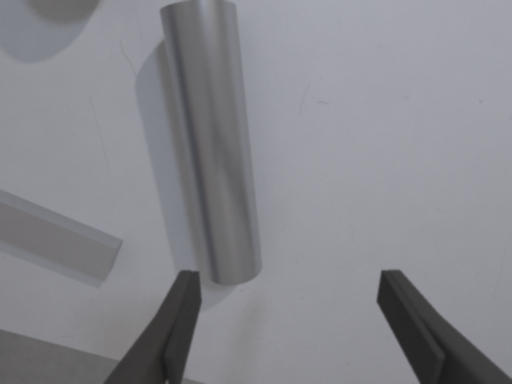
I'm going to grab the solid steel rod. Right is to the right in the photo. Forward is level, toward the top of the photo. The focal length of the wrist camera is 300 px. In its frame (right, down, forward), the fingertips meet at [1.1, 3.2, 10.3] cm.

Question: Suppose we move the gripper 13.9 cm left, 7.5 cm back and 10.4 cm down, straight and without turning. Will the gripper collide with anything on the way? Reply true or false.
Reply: false

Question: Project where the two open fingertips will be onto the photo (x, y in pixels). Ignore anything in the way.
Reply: [50, 277] and [130, 277]

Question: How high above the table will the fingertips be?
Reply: 1.9 cm

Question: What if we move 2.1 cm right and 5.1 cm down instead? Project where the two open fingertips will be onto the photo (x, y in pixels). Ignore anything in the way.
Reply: [259, 221] and [381, 220]

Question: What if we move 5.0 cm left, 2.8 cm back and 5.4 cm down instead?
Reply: [130, 264] and [241, 263]

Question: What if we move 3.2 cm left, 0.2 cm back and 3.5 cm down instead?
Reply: [145, 238] and [278, 238]

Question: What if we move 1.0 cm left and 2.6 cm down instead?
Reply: [188, 247] and [331, 246]

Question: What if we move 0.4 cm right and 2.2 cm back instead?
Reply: [214, 334] and [379, 333]

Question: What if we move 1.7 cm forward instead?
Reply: [198, 243] and [386, 242]

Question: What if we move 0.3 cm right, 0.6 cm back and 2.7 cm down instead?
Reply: [219, 256] and [359, 256]

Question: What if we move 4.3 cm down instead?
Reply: [217, 228] and [344, 227]
